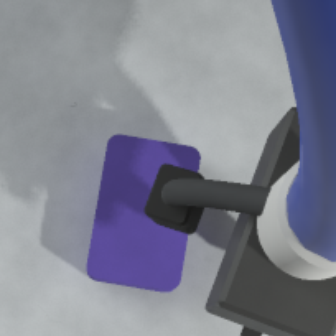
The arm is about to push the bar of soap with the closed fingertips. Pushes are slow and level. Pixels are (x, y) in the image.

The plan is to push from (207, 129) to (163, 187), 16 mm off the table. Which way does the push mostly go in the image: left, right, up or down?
down

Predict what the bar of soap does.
It slides along with almost no turn.
